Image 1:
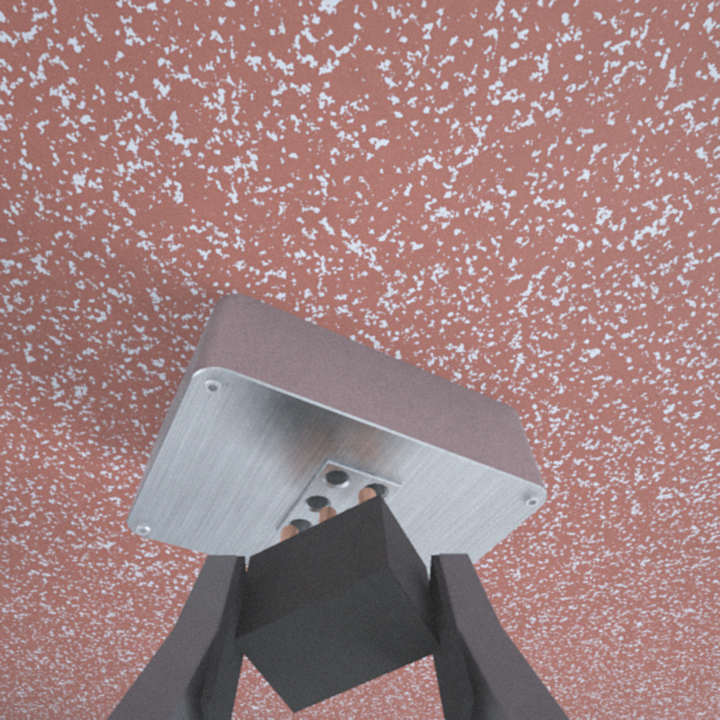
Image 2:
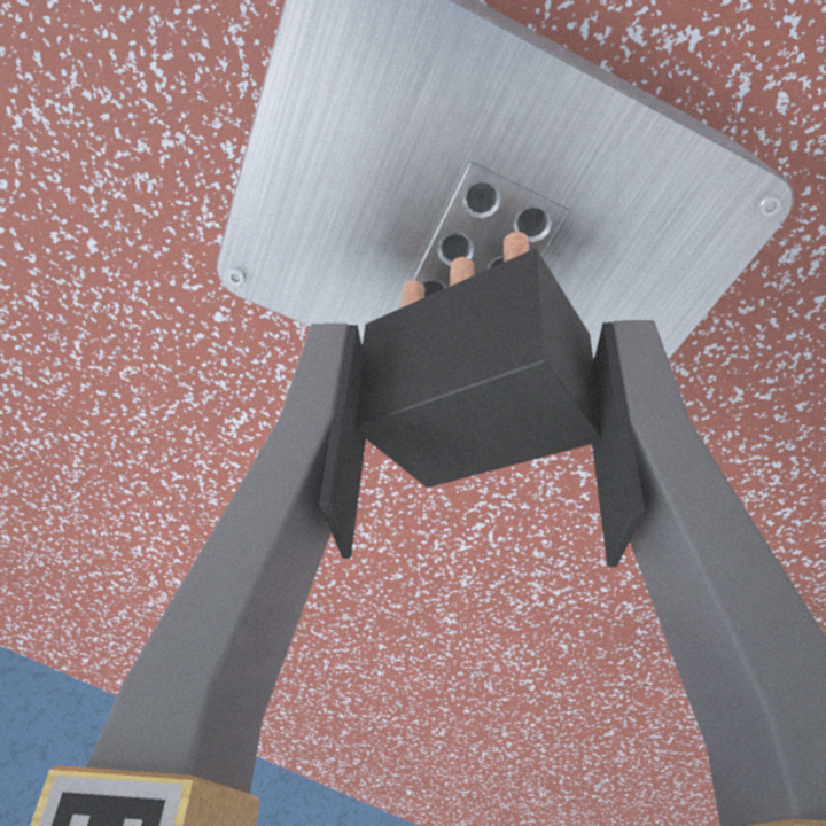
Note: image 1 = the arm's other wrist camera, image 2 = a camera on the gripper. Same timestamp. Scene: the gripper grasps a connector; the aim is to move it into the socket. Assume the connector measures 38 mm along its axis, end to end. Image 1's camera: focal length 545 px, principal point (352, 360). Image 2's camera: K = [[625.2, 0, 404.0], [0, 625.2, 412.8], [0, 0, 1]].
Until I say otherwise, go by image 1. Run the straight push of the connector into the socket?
Not yet. Tilt the connector's back end 18° away from the camera, pivoting on its leading end. Turn it 33° counterclockwise, as seen from its back end. Shift the connector 1 mm left and 2 mm away from the camera. Then push it straight in.
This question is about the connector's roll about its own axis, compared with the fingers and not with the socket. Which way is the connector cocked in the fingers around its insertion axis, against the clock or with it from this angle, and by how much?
Against the clock, 30°
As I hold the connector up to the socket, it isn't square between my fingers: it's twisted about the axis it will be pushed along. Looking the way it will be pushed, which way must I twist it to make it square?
Clockwise
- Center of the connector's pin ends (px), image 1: (338, 529)
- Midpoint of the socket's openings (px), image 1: (336, 510)
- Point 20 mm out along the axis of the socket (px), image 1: (335, 574)
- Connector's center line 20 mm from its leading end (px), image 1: (338, 582)
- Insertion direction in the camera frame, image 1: [-0.02, -0.62, 0.79]
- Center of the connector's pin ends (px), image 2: (476, 285)
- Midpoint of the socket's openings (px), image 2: (480, 260)
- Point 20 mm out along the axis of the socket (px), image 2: (481, 301)
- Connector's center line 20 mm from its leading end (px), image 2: (476, 357)
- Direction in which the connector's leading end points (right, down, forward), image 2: [0.07, -0.81, 0.58]
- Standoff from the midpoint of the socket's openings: 8 mm
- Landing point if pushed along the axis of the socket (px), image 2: (476, 269)
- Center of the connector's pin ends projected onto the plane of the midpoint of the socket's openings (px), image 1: (339, 505)
